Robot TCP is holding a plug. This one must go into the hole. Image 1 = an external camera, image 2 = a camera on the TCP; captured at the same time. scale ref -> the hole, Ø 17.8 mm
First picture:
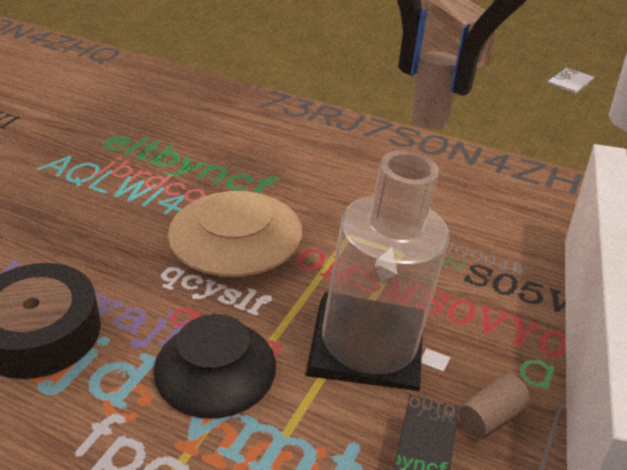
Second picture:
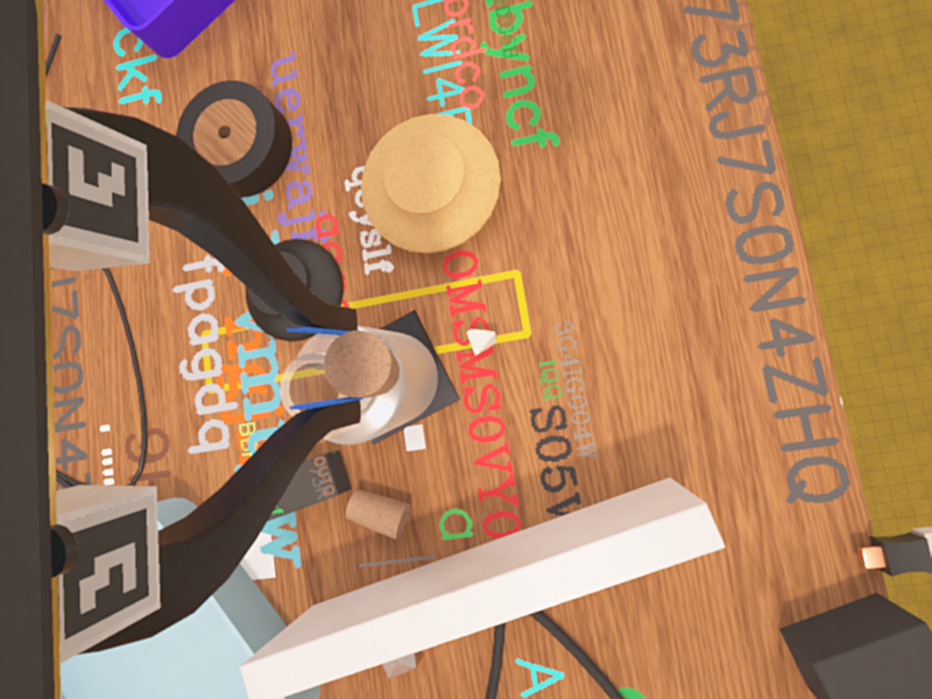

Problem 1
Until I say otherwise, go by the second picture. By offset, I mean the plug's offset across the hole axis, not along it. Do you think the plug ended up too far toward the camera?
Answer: Yes

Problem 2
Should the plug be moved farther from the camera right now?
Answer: Yes

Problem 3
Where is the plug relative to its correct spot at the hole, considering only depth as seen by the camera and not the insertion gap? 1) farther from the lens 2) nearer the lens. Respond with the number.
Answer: 2

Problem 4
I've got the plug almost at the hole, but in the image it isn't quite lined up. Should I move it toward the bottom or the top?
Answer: bottom

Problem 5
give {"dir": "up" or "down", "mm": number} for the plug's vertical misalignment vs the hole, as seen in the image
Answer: {"dir": "up", "mm": 3.3}

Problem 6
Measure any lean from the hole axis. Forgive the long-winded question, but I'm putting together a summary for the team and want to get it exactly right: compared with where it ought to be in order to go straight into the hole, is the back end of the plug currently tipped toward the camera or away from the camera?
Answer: Toward

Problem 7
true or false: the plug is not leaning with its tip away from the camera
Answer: false

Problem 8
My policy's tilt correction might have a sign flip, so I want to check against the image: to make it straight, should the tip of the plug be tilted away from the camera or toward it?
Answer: The tip should be tilted toward the camera.

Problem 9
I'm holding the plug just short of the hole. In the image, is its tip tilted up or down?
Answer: Down

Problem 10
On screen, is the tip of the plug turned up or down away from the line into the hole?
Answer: down
